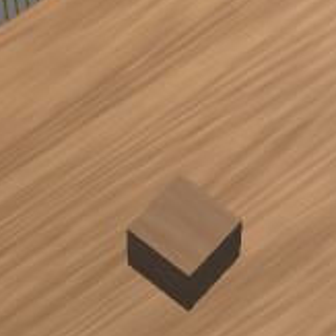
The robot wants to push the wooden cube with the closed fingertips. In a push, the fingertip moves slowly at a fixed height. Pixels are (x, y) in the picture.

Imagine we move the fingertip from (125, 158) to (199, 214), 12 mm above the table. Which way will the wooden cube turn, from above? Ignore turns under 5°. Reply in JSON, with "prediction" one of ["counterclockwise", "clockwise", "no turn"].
{"prediction": "clockwise"}
